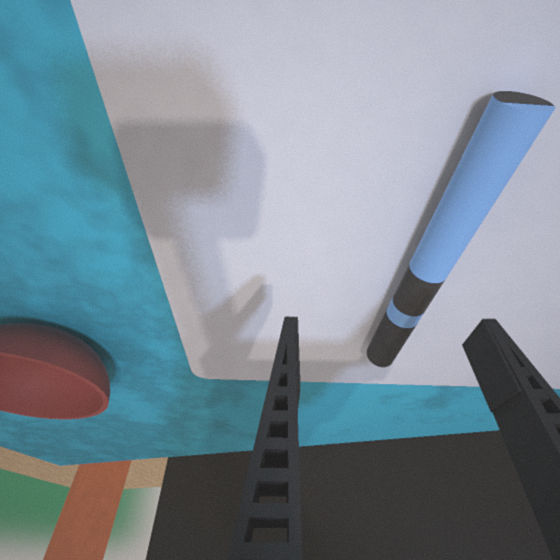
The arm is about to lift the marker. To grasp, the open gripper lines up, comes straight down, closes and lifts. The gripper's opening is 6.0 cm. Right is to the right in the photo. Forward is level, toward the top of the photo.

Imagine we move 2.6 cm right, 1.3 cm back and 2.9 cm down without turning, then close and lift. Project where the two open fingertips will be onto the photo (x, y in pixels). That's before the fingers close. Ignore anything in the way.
[353, 290] and [491, 292]

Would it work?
No

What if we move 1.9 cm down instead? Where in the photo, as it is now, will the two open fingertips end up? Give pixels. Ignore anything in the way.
[295, 288] and [451, 290]
